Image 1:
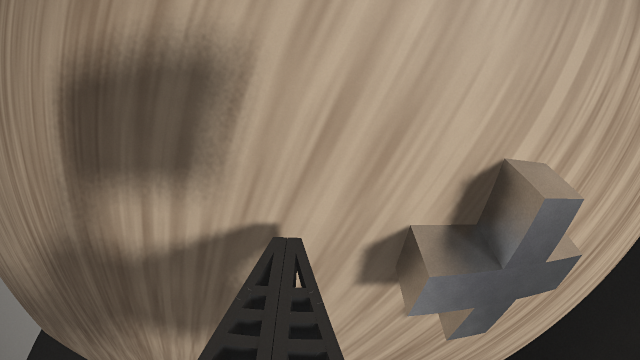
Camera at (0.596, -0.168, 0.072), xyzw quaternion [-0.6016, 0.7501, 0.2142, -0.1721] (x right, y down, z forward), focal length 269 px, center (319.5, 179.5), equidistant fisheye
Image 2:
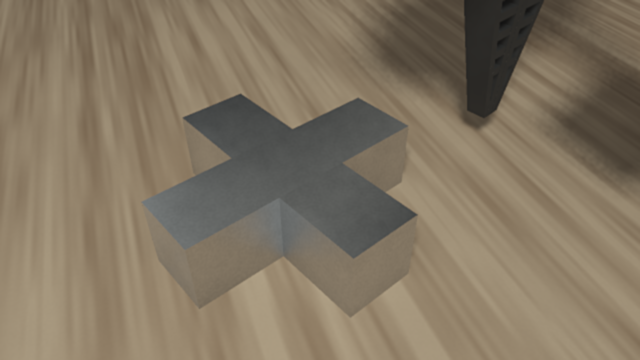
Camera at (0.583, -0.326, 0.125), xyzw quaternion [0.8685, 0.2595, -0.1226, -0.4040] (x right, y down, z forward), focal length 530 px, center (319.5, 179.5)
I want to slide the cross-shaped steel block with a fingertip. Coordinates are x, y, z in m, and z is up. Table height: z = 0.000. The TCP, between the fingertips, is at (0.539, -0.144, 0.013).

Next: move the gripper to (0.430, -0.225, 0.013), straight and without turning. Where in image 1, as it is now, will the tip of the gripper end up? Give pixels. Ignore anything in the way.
(469, 335)

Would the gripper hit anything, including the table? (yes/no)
yes

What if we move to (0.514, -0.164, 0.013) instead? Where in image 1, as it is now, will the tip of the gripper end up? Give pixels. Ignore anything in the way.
(357, 282)

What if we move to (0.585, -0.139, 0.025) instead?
(192, 128)

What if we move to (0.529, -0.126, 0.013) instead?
(246, 269)

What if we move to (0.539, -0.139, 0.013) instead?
(270, 248)
